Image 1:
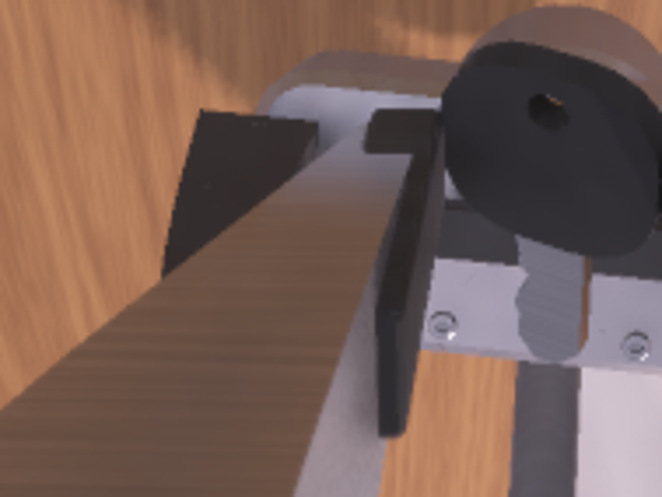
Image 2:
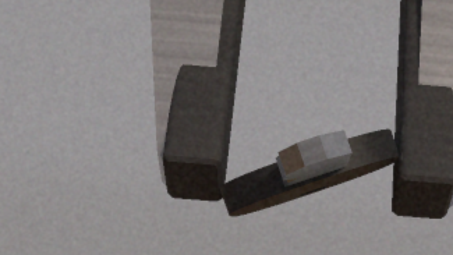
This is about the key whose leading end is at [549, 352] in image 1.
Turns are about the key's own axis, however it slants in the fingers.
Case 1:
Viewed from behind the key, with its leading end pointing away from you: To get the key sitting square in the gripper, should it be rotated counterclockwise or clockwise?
Counterclockwise
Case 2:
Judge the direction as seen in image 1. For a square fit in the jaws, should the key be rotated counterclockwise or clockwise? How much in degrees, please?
23° counterclockwise
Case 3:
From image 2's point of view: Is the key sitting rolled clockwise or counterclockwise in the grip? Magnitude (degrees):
23° counterclockwise
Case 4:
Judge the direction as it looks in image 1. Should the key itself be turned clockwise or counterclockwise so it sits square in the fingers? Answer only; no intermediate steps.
Counterclockwise
